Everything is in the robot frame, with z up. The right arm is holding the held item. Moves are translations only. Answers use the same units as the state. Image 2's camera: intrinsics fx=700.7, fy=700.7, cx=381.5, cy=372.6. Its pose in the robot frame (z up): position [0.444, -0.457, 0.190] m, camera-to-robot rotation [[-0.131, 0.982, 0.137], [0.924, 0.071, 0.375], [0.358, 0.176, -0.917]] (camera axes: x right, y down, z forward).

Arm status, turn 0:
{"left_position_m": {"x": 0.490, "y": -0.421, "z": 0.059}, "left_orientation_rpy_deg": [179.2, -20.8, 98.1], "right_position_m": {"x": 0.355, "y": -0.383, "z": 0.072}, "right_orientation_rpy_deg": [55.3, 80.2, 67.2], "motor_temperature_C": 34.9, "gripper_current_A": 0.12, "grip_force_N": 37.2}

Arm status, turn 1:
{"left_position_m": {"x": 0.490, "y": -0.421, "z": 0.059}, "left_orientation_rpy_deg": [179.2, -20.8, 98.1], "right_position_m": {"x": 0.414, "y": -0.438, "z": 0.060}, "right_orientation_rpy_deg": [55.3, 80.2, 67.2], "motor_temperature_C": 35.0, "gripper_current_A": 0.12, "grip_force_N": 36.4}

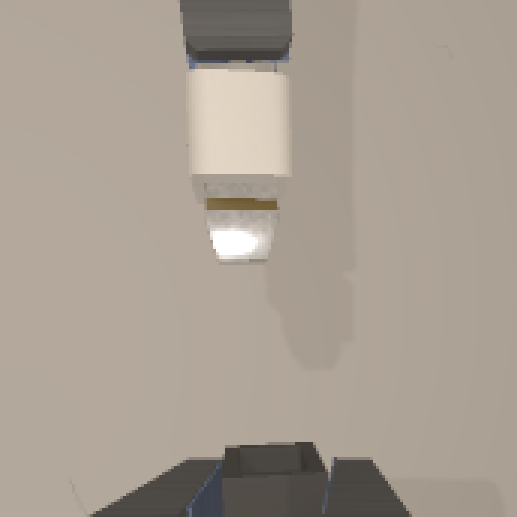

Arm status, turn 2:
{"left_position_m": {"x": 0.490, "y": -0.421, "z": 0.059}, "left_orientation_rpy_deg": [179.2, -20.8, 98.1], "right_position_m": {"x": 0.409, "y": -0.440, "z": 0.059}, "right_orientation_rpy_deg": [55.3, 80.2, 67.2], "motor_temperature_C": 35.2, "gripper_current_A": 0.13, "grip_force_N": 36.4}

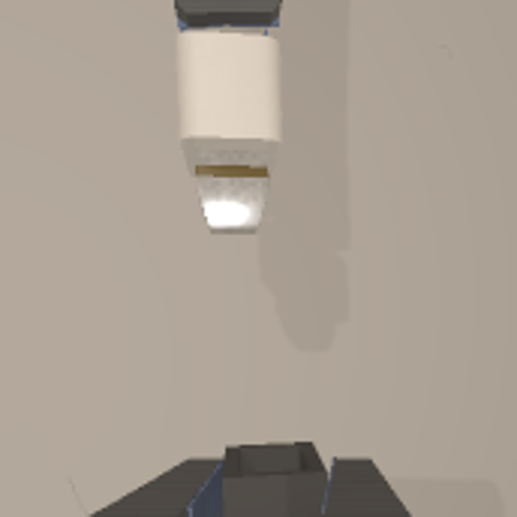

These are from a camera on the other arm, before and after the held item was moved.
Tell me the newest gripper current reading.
0.13 A
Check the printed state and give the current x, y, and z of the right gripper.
{"x": 0.409, "y": -0.440, "z": 0.059}
